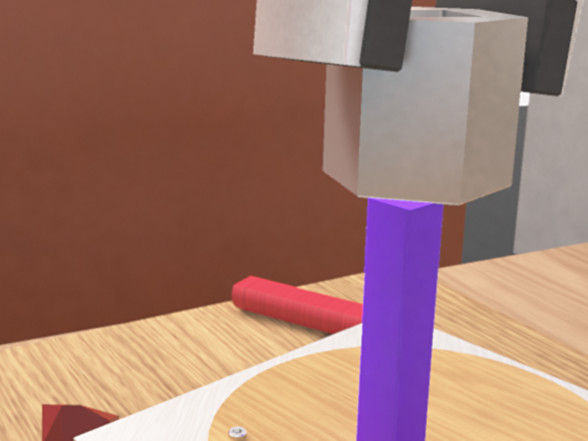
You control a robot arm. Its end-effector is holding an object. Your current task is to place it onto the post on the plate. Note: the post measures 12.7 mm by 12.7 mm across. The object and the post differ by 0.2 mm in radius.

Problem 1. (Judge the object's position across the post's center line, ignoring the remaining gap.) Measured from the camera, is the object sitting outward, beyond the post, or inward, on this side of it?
Inward
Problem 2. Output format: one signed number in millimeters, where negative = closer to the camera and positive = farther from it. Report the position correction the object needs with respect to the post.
54.9
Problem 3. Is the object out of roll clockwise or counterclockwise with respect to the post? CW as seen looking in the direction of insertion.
clockwise
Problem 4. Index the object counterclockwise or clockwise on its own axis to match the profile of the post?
counterclockwise
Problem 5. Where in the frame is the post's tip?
[405, 198]
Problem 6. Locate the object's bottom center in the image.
[415, 179]
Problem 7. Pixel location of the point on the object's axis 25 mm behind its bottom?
[425, 24]
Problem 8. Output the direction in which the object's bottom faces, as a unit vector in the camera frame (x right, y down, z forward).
[-0.02, 0.96, 0.28]
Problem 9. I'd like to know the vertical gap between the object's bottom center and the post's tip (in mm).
19.1 mm
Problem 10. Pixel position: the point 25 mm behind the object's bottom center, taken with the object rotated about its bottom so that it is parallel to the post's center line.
[425, 24]
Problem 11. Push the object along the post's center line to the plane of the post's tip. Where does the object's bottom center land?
[408, 287]
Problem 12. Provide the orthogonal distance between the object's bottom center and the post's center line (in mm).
54.9 mm
